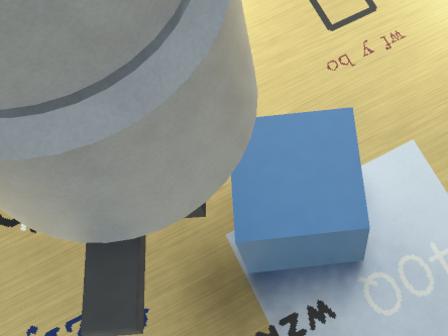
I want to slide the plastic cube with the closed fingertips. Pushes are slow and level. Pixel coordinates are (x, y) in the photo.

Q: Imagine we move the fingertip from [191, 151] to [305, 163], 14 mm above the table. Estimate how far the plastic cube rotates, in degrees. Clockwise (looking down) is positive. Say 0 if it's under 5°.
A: 42

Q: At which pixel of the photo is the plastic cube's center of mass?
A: [298, 193]

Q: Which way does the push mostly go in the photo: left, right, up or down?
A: right
